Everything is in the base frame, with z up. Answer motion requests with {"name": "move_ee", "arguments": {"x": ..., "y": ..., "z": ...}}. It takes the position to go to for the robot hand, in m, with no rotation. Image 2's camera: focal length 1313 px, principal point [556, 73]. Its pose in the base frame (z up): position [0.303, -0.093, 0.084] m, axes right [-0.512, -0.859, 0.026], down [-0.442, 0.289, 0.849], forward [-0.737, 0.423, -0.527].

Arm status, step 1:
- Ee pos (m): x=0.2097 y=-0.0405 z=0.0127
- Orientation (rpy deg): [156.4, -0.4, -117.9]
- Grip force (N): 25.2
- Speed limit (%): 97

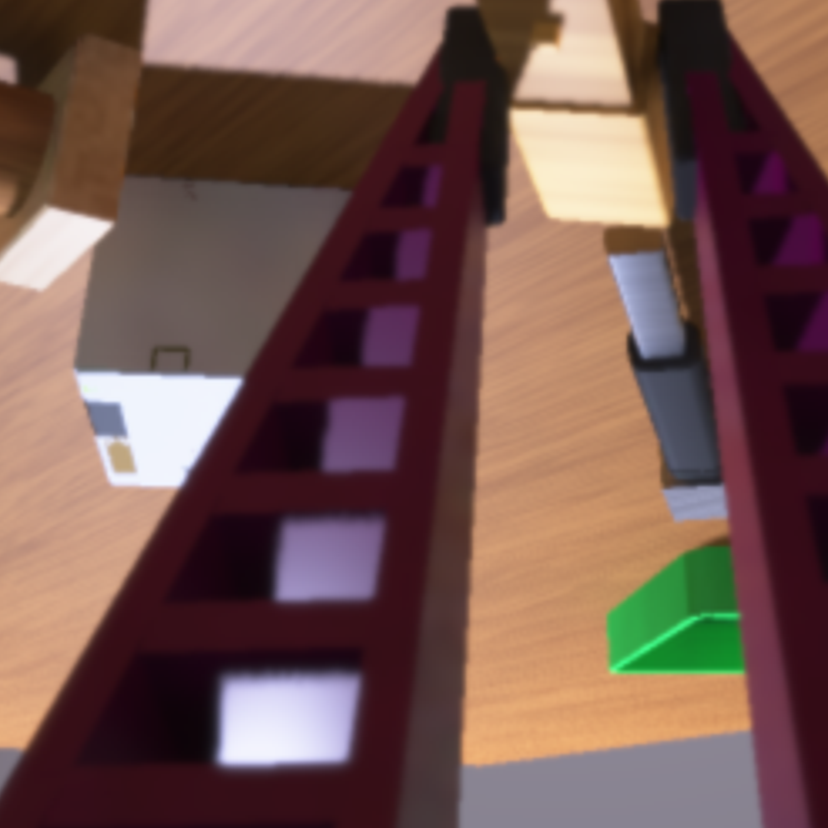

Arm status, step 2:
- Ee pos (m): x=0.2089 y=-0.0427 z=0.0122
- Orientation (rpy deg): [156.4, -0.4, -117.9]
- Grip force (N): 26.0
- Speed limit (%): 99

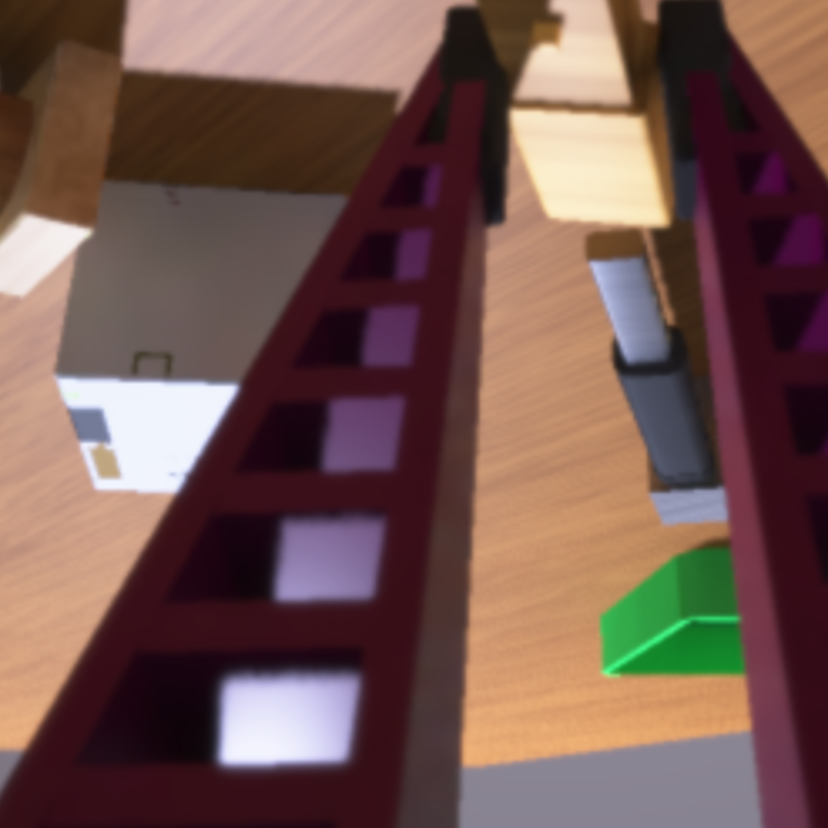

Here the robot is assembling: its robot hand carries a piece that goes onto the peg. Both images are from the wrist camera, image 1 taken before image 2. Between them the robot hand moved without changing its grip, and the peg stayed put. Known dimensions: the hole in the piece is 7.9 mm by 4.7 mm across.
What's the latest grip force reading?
26.0 N
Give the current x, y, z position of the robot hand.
x=0.2089 y=-0.0427 z=0.0122
